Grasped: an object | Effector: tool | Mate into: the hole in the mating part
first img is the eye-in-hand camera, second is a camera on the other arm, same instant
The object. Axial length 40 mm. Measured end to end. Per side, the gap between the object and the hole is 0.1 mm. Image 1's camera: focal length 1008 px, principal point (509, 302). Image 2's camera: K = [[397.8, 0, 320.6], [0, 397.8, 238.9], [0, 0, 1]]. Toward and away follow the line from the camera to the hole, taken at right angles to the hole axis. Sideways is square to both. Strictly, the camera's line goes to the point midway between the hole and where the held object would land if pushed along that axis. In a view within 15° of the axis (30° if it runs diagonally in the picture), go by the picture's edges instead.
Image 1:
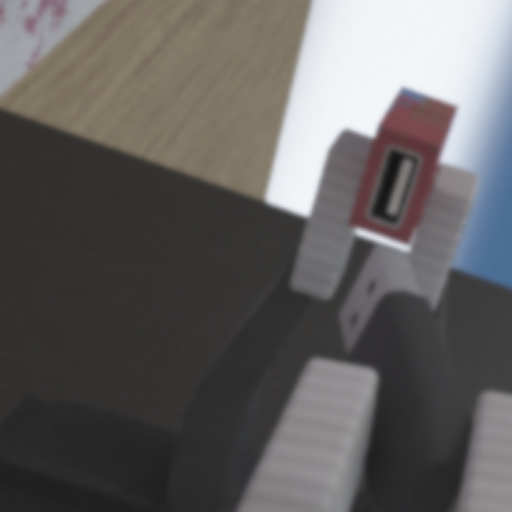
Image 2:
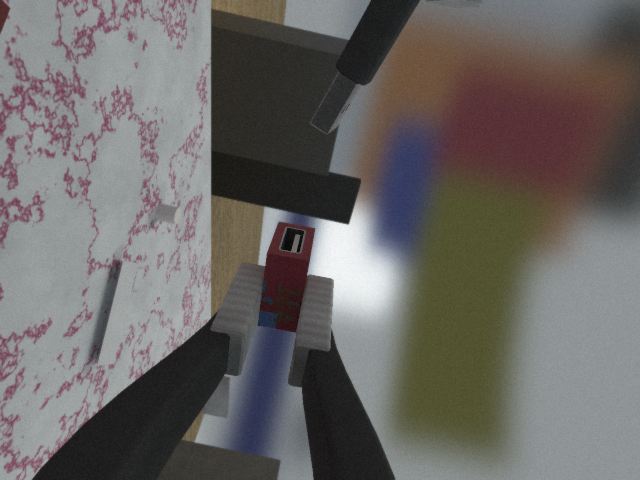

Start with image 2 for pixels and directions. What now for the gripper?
Tilt the object's rear end 20.2 deg to the left, pivoting on its leading end. Roll it 9.5 deg anticlockwise, as seen from its rear end. Move the object 3 mm to the left and 1 mm away from the viewer. Then push it straight in.
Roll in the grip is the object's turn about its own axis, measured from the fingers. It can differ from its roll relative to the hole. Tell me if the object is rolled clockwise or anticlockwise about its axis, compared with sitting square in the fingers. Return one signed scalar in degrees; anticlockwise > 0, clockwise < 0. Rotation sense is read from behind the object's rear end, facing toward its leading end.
-19.4
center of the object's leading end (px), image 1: (372, 284)
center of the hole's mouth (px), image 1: (393, 187)
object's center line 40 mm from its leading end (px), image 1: (430, 497)
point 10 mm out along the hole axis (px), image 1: (382, 210)
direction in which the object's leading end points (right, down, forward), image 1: [-0.26, -0.55, 0.79]
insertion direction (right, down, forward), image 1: [0.07, -0.45, 0.89]
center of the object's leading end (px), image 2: (323, 125)
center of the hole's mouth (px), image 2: (293, 239)
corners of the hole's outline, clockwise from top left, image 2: (287, 227), (304, 230), (299, 253), (280, 249)
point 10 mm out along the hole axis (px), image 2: (298, 205)
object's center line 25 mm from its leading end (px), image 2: (388, 14)
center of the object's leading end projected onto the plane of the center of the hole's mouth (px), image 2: (303, 243)
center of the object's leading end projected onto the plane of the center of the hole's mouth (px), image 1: (408, 199)
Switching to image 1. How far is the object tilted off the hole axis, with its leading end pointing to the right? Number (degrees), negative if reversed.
-20.2
